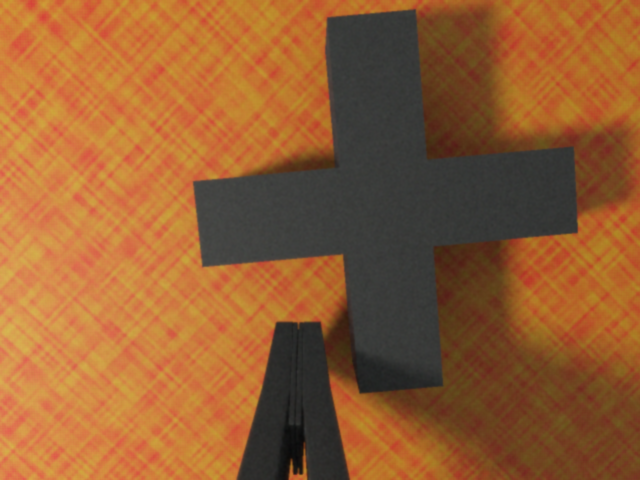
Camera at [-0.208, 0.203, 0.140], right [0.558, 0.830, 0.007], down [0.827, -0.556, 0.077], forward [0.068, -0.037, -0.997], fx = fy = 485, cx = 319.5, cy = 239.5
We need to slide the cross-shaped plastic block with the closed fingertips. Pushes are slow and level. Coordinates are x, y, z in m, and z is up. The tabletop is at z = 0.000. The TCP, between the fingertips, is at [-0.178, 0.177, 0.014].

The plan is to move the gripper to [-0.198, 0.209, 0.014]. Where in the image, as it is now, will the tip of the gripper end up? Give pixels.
[358, 222]

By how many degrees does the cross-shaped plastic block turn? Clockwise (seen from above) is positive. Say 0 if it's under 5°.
0
